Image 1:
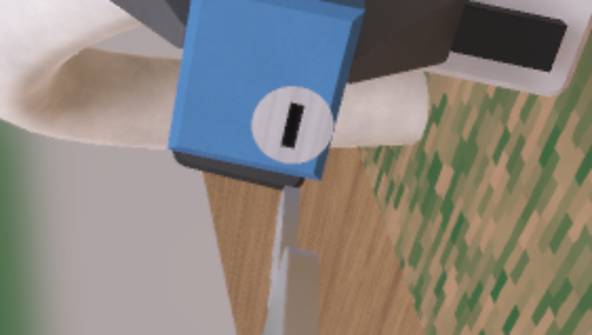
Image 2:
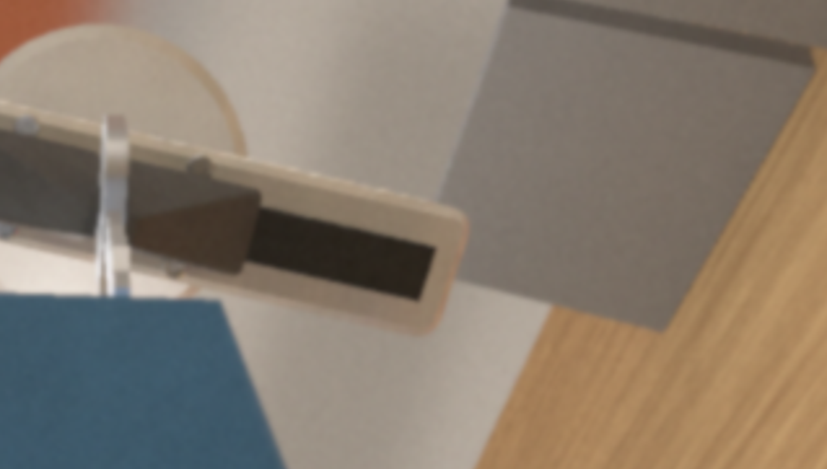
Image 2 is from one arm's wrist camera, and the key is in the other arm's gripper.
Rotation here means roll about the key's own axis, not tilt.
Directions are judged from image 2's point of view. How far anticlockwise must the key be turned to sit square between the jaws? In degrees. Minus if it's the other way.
-11
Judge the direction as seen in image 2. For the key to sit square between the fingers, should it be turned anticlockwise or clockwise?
clockwise
